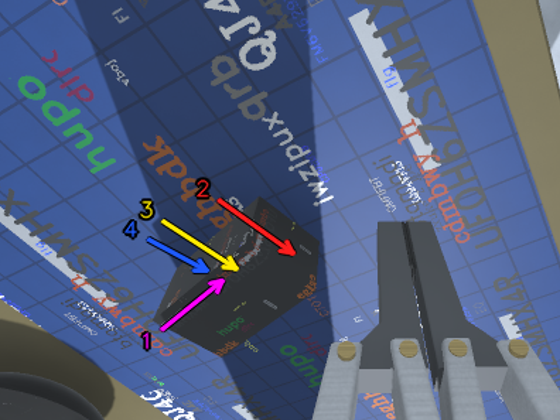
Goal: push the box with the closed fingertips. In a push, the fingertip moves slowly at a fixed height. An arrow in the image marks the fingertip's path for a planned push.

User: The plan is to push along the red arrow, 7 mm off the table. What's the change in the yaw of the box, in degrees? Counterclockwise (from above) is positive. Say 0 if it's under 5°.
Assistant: -49
